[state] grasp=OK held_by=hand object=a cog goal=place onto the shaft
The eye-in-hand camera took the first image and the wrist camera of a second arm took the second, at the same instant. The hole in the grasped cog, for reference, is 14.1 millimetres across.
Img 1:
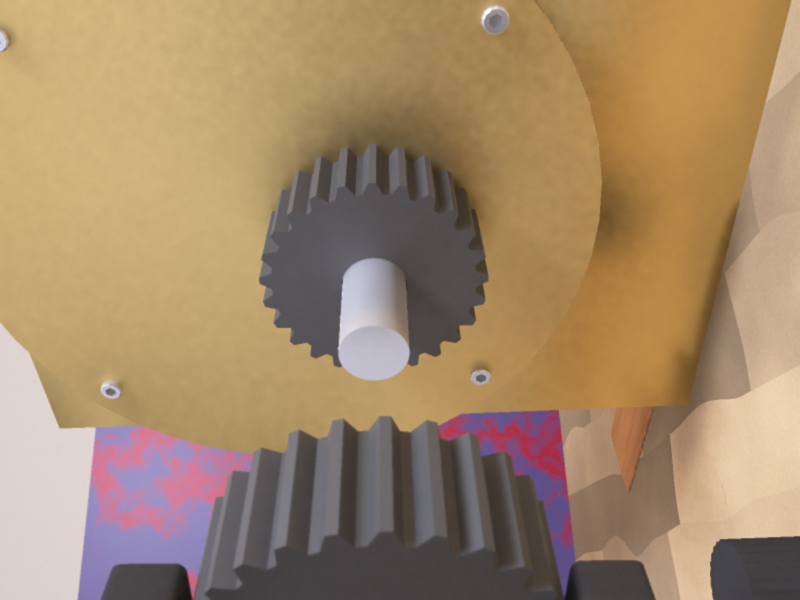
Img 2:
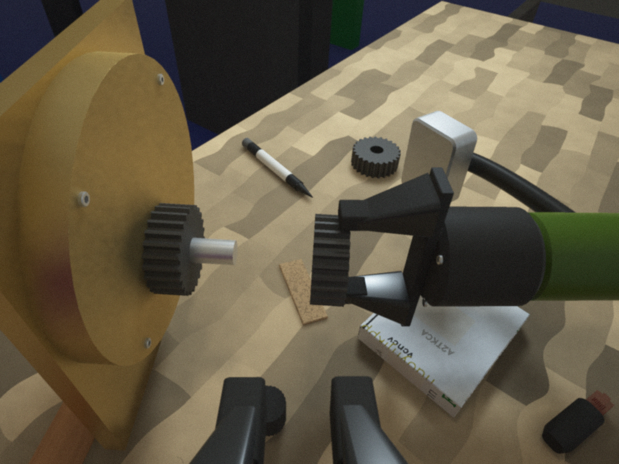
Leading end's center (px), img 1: [379, 536]
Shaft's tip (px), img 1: [373, 353]
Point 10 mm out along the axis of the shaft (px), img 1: [373, 389]
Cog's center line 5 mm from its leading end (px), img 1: [379, 565]
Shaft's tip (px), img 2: [235, 252]
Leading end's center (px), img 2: [312, 258]
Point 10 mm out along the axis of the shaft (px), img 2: [253, 253]
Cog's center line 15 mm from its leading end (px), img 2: [339, 260]
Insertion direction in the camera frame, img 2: [-1.00, -0.06, 0.01]
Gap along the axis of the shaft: 42.2 mm
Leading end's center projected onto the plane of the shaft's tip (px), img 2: [235, 254]
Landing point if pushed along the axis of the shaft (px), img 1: [378, 354]
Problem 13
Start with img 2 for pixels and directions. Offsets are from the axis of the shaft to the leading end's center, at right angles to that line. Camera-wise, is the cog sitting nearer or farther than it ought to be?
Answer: farther
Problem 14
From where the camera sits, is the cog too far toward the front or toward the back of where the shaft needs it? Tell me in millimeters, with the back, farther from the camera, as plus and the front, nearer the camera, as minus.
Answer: +0.6 mm
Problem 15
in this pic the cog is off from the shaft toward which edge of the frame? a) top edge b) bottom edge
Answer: b
